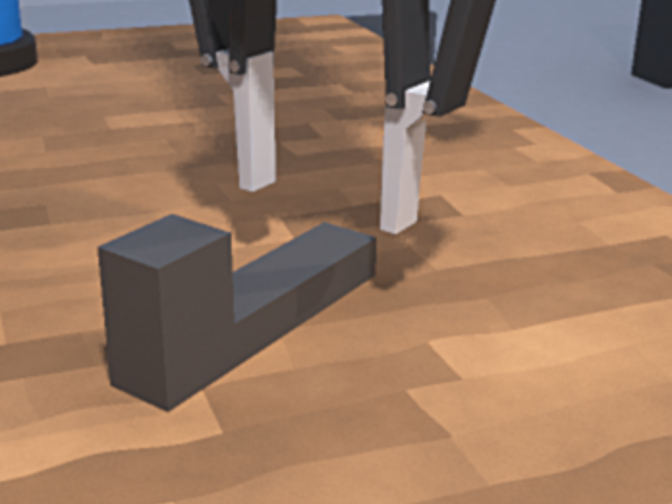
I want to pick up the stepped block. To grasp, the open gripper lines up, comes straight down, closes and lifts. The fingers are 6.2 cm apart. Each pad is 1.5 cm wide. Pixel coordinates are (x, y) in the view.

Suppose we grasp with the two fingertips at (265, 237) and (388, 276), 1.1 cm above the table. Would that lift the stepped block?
Yes.
